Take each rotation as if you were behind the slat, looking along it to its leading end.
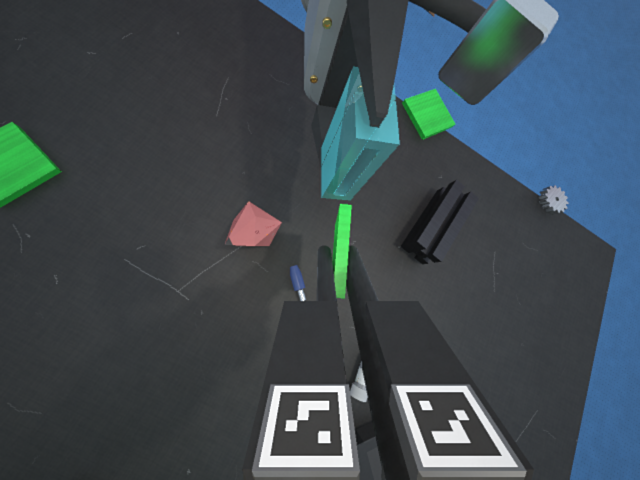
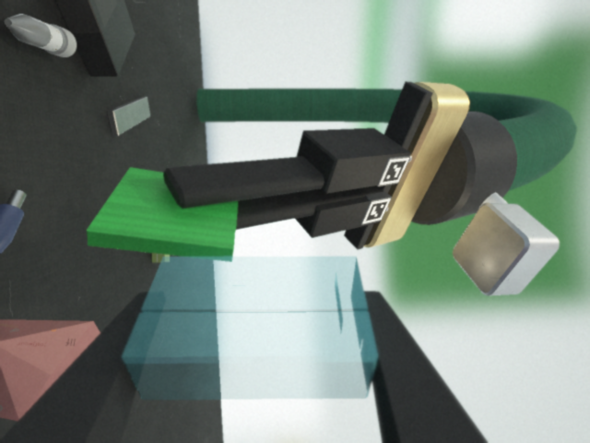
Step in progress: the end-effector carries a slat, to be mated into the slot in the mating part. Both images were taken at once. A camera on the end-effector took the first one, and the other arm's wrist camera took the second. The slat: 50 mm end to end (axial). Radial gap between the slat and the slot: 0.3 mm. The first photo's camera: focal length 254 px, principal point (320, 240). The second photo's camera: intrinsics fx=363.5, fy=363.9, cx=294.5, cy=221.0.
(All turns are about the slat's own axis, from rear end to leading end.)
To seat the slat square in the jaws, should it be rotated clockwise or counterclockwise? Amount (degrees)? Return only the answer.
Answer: 0.2 degrees clockwise
